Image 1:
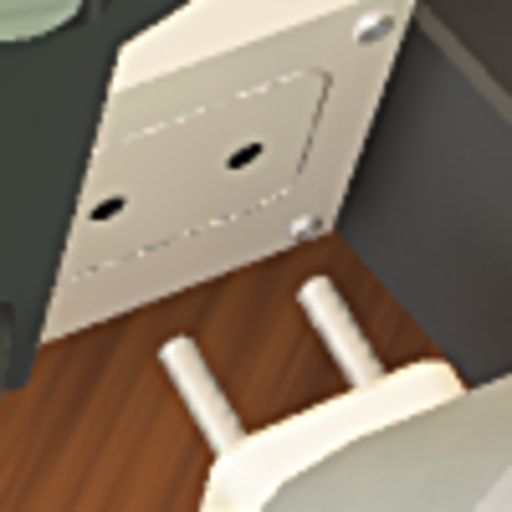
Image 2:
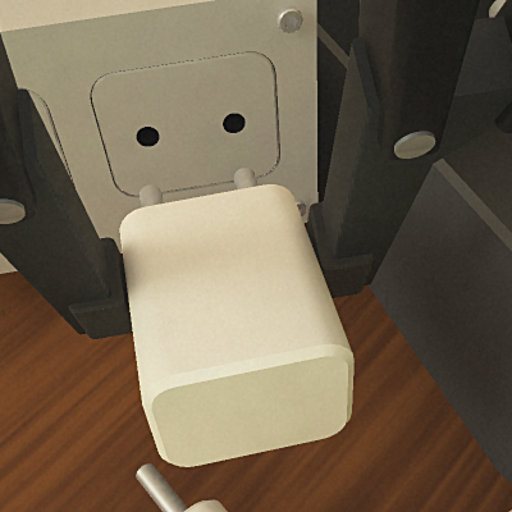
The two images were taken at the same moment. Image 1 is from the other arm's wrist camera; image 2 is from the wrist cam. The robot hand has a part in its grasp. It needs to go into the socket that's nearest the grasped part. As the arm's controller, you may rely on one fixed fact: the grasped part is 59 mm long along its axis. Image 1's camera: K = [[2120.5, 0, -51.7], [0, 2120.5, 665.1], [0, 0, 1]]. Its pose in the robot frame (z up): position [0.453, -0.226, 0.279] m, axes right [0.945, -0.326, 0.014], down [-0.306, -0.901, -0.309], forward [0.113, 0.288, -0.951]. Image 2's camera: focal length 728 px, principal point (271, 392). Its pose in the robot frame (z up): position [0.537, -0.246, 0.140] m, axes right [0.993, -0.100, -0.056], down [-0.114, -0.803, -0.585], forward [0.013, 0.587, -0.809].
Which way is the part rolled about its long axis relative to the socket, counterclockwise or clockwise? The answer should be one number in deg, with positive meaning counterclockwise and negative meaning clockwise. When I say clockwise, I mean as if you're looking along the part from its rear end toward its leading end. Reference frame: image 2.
0.0

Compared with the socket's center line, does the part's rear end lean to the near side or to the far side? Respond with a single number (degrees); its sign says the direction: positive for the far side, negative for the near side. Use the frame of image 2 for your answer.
-1.4

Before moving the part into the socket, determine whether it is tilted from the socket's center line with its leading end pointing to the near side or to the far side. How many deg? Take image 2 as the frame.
Far side, 1.4°

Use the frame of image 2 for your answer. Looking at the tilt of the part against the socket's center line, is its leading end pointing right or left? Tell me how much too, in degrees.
Left, 1.9°

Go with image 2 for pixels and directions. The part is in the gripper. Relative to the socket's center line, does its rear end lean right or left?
Right

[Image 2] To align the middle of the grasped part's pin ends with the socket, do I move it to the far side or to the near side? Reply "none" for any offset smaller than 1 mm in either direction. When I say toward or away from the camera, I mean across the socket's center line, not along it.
Far side
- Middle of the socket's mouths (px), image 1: (176, 182)
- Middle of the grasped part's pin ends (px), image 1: (243, 314)
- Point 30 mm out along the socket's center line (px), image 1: (283, 383)
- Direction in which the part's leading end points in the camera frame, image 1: [-0.43, -0.85, 0.30]
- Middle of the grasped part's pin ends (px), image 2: (197, 183)
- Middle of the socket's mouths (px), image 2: (191, 130)
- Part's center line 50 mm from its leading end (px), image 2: (244, 372)
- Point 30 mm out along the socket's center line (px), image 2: (208, 220)
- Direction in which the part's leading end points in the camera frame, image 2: [-0.21, -0.77, 0.60]
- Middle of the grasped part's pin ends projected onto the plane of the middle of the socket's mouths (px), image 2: (186, 125)
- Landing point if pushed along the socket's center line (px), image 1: (171, 179)
